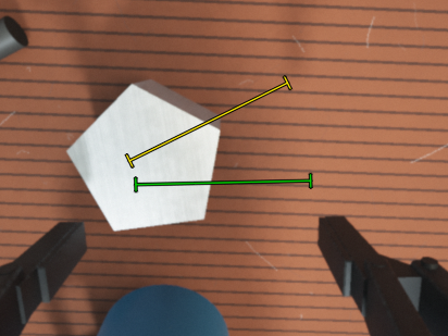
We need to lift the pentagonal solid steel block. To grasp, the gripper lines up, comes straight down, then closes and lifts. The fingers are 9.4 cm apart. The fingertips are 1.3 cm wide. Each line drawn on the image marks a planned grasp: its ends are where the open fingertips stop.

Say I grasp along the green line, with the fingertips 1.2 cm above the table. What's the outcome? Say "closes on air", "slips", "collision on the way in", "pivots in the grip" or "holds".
collision on the way in
